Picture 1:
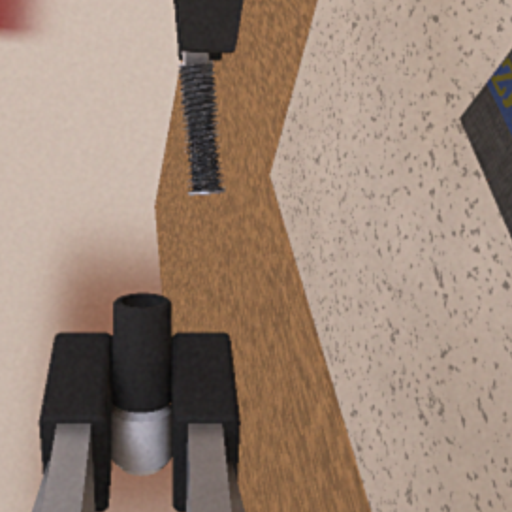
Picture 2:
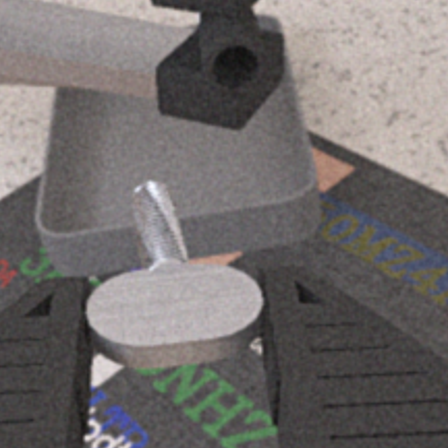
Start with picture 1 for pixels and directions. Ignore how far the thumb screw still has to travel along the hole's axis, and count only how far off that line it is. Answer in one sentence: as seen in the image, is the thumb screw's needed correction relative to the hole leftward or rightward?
Its needed correction is leftward.
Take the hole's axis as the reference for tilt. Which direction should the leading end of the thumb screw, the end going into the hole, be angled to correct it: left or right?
left
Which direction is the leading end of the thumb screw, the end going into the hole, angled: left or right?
right
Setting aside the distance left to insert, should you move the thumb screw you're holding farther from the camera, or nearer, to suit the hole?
Farther
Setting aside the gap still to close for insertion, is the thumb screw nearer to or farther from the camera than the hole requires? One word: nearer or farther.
nearer
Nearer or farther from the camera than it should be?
nearer
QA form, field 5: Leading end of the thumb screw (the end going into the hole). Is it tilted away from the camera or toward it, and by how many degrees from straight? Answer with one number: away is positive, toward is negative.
-5°
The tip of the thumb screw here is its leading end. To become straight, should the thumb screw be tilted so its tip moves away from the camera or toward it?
It should be tilted so its tip moves away from the camera.
